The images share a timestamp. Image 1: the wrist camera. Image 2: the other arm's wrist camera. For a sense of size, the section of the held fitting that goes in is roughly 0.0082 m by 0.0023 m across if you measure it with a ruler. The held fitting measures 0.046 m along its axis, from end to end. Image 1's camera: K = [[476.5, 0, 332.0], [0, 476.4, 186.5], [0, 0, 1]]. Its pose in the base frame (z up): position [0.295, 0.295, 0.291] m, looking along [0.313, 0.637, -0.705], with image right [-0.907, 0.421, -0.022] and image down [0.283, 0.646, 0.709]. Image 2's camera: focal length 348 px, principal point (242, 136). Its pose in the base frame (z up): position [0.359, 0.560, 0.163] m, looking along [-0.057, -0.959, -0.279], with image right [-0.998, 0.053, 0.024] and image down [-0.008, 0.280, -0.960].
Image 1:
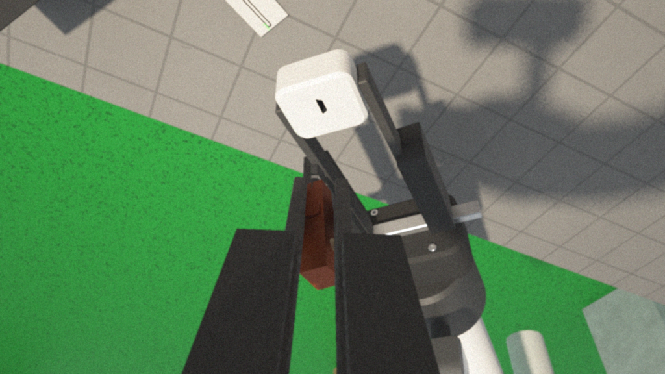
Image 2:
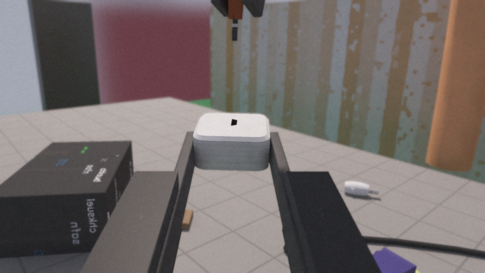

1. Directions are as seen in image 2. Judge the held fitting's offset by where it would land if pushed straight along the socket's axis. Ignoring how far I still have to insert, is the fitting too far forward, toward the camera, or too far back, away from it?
It's too far back.
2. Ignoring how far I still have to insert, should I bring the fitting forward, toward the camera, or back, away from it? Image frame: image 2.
I should bring it forward.
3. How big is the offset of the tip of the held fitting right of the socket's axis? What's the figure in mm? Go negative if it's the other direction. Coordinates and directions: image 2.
-0.1
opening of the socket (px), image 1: (321, 106)
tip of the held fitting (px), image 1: (318, 169)
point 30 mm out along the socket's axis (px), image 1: (322, 159)
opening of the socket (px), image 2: (234, 122)
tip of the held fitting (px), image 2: (234, 39)
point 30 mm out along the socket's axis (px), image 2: (234, 58)
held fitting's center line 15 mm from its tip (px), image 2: (235, 3)
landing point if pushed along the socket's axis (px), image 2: (234, 119)
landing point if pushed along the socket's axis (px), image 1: (318, 100)
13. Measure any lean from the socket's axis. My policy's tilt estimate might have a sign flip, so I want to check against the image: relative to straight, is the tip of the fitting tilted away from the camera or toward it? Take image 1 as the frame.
The tip is tilted away from the camera.
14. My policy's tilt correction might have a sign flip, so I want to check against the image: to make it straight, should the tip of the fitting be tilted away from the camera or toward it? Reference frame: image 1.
The tip should be tilted toward the camera.
